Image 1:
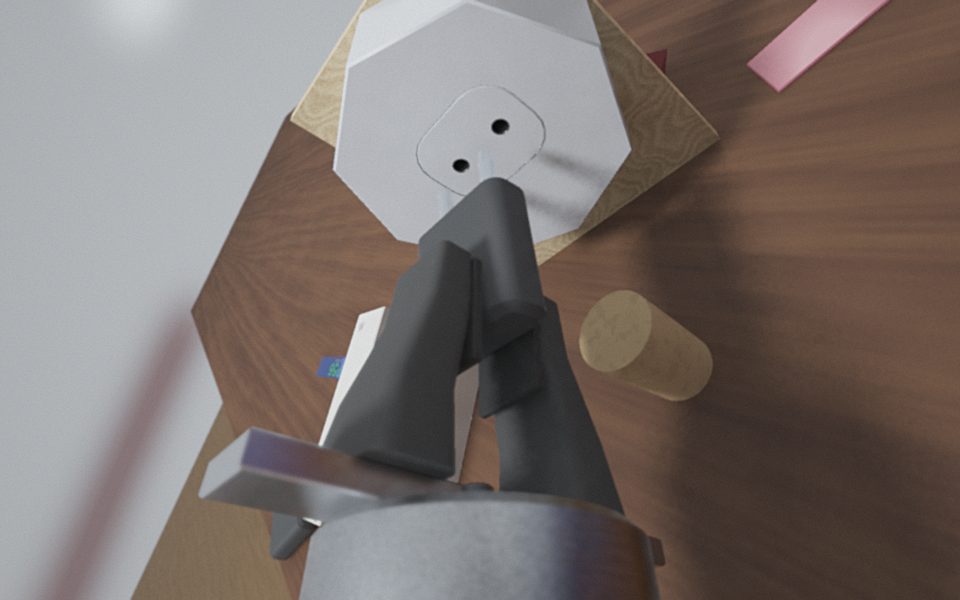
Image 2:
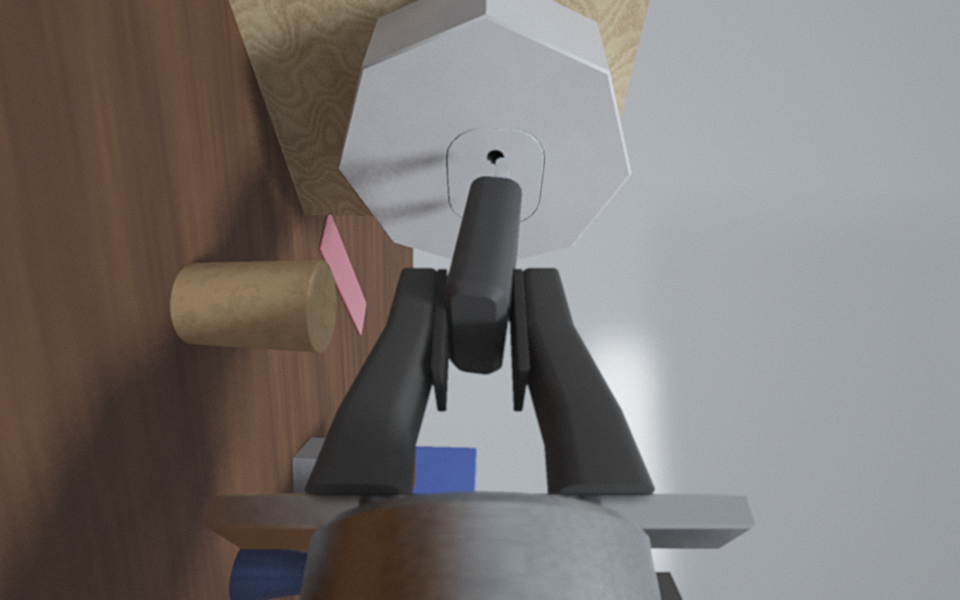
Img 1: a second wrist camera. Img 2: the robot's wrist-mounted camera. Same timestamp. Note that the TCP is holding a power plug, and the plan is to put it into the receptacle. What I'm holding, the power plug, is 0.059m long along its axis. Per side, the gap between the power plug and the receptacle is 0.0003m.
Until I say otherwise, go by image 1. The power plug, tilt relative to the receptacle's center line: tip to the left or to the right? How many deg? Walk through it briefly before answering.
Tip at x=464, y=174
30 mm back along its center line: x=472, y=251
If it were straight, that would be at x=463, y=245
The difference has a component of 8.3 px to the right
At about 3.65 px/mm, that's 8.3 / 3.65 = 2.3 mm
Its tail end leans asin(2.3 / 30) = 4° that way, so its tip points to the left
Answer: 4° left
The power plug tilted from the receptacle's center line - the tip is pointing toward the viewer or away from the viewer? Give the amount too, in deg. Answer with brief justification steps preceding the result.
Tip at x=464, y=174
30 mm back along its center line: x=472, y=251
If it were straight, that would be at x=463, y=245
The difference has a component of 6.8 px away from the viewer
At about 2.49 px/mm, that's 6.8 / 2.49 = 2.7 mm
Its tail end leans asin(2.7 / 30) = 5° that way, so its tip points toward the viewer
Answer: 5° toward
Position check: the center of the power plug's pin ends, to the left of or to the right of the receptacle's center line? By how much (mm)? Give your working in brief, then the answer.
Tip at x=464, y=174, receptacle at x=480, y=147
Gap along the axis ≈ 10.1 mm
Pushed straight in, it lands at x=464, y=153
Its miss has a component of 16.0 px to the left
Scale that way ≈ 3.15 px/mm
Offset = 16.0 / 3.15 = 5.1 mm
Answer: 5.1 mm left
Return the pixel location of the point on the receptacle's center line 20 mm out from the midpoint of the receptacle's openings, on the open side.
x=481, y=189
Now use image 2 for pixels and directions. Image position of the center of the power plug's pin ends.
x=502, y=188
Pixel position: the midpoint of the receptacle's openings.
x=494, y=180
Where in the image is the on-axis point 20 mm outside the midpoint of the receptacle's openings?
x=494, y=221
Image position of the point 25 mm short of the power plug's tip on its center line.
x=491, y=243
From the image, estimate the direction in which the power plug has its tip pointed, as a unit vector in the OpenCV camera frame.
[0.14, -0.76, 0.63]
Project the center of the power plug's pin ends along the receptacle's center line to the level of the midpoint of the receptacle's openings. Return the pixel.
x=502, y=168
